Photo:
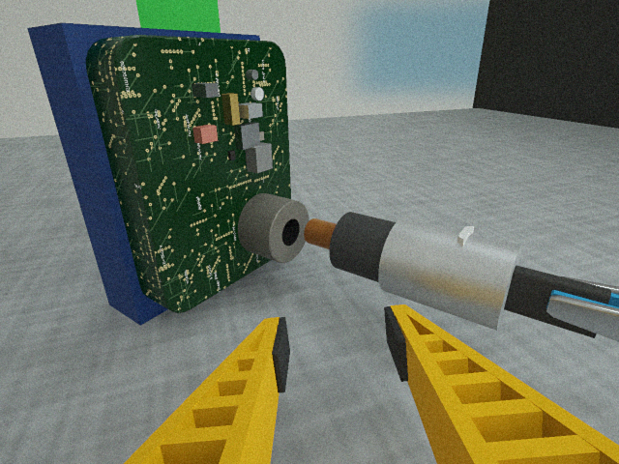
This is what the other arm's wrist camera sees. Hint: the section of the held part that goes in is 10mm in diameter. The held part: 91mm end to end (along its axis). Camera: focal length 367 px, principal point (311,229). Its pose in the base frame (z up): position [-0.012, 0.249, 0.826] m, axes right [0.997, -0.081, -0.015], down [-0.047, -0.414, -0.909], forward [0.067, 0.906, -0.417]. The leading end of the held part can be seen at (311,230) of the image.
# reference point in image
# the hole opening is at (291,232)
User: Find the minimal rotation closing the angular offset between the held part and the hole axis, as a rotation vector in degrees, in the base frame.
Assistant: [0, 0, 0]
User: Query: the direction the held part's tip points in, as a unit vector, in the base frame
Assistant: [-0.76, 0.65, 0.00]
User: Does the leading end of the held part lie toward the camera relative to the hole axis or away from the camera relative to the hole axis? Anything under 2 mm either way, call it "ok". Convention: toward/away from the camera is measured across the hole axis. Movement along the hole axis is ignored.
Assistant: Away
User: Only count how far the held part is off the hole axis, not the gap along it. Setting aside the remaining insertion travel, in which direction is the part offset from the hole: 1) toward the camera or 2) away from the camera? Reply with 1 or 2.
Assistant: 2
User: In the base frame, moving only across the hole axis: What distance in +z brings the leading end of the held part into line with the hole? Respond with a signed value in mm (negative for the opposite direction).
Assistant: -0.3
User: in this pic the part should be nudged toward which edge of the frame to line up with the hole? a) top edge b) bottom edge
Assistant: b
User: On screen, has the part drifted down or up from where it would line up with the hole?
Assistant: Up
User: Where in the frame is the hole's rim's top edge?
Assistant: (295,218)
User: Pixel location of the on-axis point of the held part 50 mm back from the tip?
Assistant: (441,267)
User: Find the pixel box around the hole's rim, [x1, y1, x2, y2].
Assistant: [282, 218, 299, 246]
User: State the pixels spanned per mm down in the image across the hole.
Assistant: 2.6
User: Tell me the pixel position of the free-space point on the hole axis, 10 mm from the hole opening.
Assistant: (312,238)
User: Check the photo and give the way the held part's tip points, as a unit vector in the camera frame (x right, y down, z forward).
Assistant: [-0.81, -0.23, 0.54]
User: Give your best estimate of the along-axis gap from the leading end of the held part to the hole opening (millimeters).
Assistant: 5.9 mm
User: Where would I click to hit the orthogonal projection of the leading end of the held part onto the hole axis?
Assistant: (303,236)
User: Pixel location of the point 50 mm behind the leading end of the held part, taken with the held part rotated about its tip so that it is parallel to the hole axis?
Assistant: (441,267)
